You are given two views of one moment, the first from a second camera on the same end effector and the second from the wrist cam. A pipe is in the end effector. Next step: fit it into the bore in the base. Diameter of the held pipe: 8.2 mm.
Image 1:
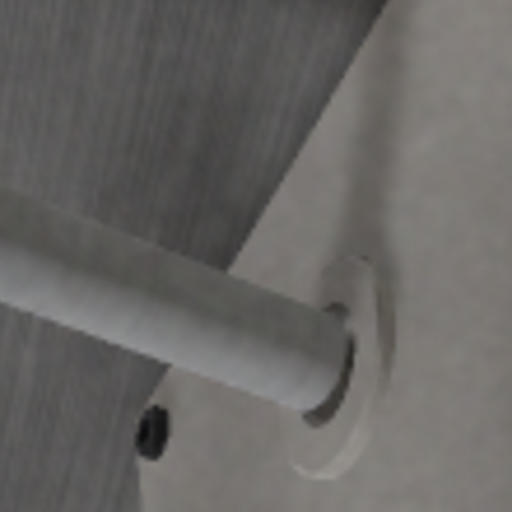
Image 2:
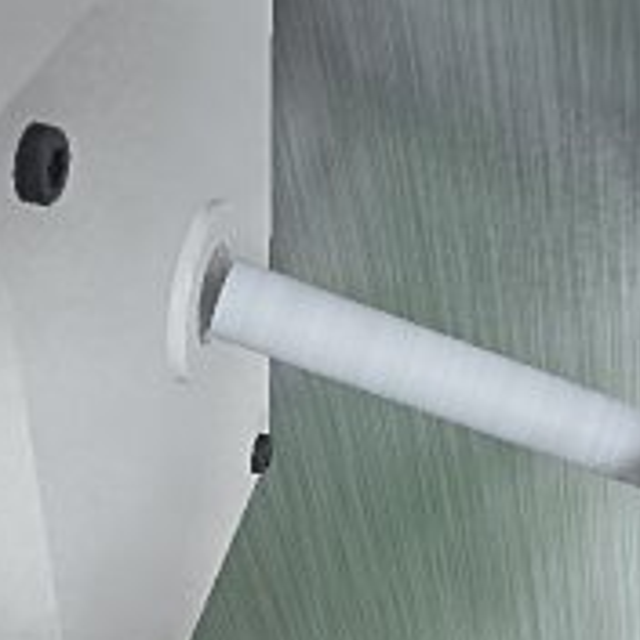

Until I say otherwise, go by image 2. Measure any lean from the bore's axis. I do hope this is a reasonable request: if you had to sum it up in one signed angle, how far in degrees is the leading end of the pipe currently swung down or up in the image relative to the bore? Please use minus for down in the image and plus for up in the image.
+9°
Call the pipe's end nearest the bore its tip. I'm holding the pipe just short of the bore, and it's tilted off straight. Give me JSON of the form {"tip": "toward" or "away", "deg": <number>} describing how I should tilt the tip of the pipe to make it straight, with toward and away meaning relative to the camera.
{"tip": "away", "deg": 8}
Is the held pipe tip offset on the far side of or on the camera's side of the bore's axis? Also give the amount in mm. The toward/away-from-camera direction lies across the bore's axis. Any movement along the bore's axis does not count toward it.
0.0 mm
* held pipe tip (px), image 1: (315, 362)
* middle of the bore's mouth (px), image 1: (325, 365)
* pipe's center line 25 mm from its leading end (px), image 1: (55, 264)
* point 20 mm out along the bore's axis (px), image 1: (98, 320)
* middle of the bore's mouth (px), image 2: (214, 294)
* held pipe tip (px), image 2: (224, 296)
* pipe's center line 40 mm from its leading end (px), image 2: (601, 433)
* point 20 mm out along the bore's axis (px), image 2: (416, 337)
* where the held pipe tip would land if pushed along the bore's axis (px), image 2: (214, 294)
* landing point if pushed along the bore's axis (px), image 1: (326, 364)
